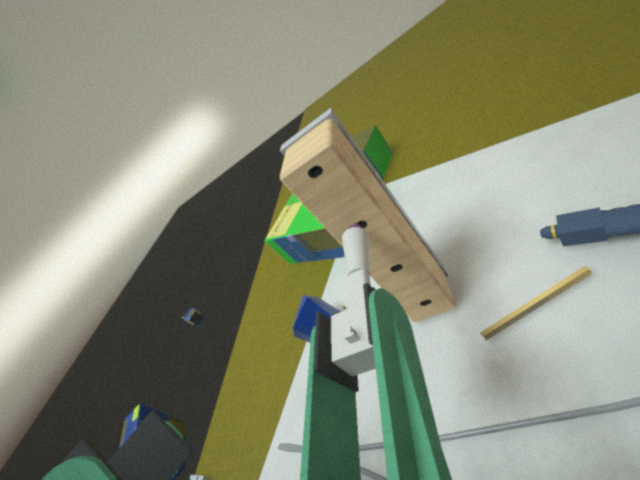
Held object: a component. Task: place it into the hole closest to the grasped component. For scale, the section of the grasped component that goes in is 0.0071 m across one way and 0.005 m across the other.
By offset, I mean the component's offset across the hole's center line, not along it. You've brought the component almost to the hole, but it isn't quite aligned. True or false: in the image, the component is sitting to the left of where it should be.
True

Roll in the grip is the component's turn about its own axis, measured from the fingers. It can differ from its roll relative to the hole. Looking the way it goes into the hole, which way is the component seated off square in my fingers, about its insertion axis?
Clockwise

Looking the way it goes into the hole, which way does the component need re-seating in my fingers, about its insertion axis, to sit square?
Counterclockwise

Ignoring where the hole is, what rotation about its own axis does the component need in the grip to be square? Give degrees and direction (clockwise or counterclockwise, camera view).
8° counterclockwise
